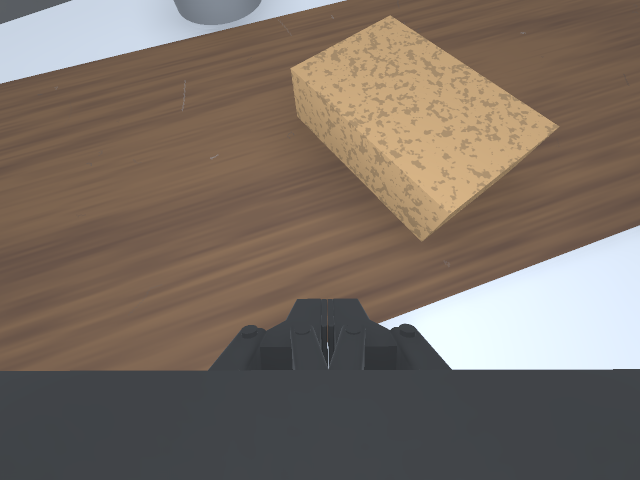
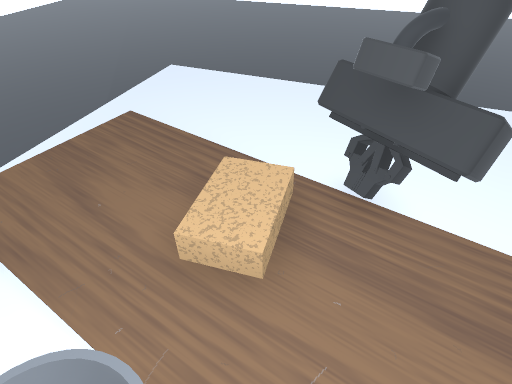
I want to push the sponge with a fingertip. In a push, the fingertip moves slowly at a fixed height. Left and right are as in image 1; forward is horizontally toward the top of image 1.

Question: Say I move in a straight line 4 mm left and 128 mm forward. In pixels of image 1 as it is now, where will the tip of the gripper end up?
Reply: (317, 90)

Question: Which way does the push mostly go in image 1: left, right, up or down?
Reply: up

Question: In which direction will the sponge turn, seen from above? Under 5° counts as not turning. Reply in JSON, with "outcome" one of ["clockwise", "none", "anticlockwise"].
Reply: {"outcome": "clockwise"}
